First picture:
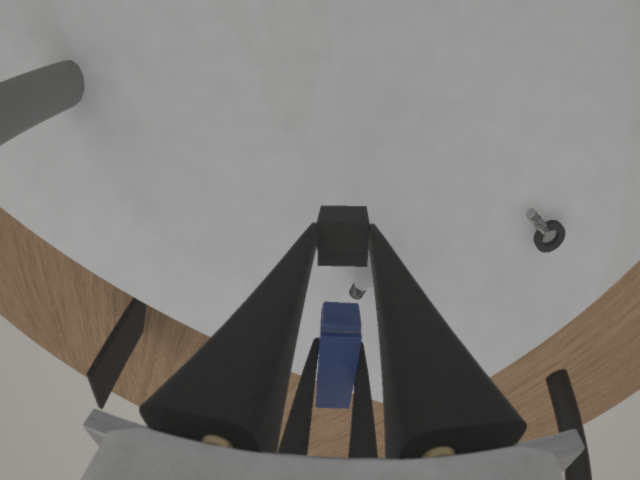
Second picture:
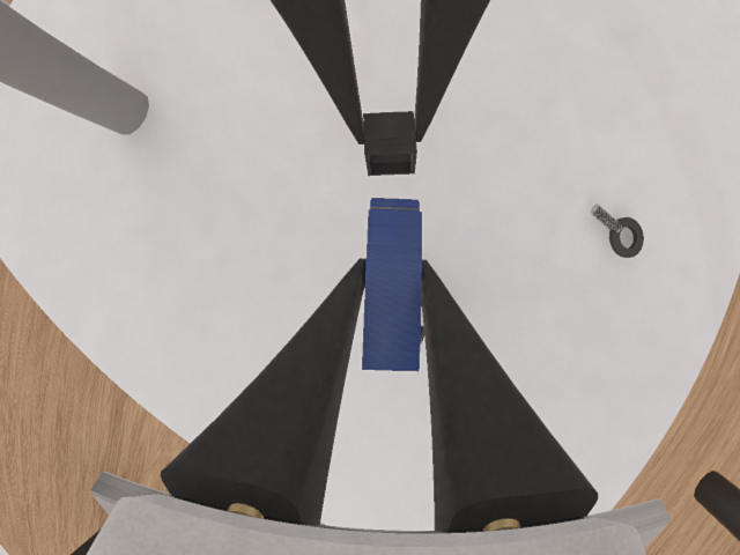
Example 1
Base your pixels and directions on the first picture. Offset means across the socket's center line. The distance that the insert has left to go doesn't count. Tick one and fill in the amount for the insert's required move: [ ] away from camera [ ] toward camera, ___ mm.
Away from camera, 13.4 mm

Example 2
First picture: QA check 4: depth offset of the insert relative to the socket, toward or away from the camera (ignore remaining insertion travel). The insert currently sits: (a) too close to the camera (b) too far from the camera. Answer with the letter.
a

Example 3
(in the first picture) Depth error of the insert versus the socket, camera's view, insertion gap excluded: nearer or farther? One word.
nearer

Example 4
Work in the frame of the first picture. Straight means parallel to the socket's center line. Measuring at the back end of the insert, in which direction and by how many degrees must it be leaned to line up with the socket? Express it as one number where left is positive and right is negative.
-4°

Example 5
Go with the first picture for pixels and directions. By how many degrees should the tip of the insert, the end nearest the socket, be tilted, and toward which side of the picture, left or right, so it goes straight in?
4° to the left
